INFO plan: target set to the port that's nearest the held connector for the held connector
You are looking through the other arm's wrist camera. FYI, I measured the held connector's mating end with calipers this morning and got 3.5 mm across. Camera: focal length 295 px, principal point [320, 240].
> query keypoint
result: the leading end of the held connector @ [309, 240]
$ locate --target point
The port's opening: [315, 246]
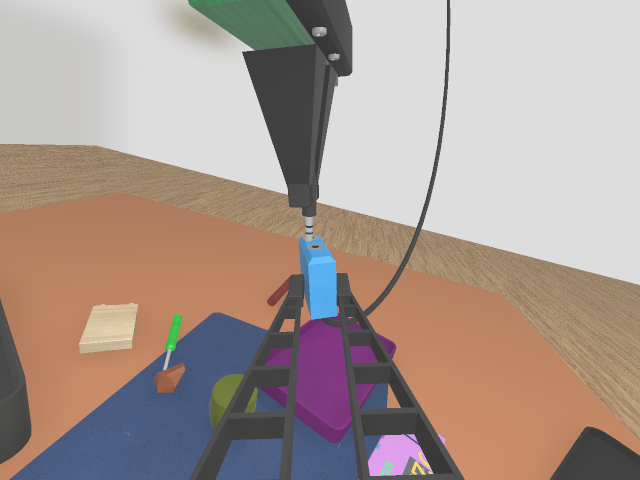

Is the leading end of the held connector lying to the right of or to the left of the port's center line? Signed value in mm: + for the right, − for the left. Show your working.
Tip at [309, 240], port at [315, 246]
Gap along the axis ≈ 3.8 mm
Pushed straight in, it lands at [309, 247]
Its miss has a component of 5.8 px to the left
Scale that way ≈ 1.99 px/mm
Offset = 5.8 / 1.99 = 2.9 mm
Answer: -2.9
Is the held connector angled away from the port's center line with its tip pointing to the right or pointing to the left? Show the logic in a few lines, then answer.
Tip at [309, 240]
10 mm back along its center line: [309, 222]
If it were straight, that would be at [308, 221]
The difference has a component of 1.1 px to the right
At about 2.07 px/mm, that's 1.1 / 2.07 = 0.5 mm
Its back end leans asin(0.5 / 10) = 3° that way, so its tip points to the left
Answer: Left
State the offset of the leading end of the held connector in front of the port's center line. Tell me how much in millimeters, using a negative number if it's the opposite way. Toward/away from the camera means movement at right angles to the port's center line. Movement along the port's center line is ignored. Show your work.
Tip at [309, 240], port at [315, 246]
Gap along the axis ≈ 3.8 mm
Pushed straight in, it lands at [309, 247]
Its miss has a component of 1.0 px toward the viewer
Scale that way ≈ 0.69 px/mm
Offset = 1.0 / 0.69 = 1.4 mm
Answer: 1.4
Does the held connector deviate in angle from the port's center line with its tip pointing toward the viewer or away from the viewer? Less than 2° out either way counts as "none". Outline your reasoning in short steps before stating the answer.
Tip at [309, 240]
10 mm back along its center line: [309, 222]
If it were straight, that would be at [308, 221]
The difference has a component of 0.7 px toward the viewer
At about 0.54 px/mm, that's 0.7 / 0.54 = 1.3 mm
Its back end leans asin(1.3 / 10) = 7° that way, so its tip points away from the viewer
Answer: Away
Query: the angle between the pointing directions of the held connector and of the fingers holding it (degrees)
8
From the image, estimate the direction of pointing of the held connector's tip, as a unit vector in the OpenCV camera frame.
[-0.02, 0.90, 0.43]
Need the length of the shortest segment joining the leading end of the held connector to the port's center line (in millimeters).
3.2
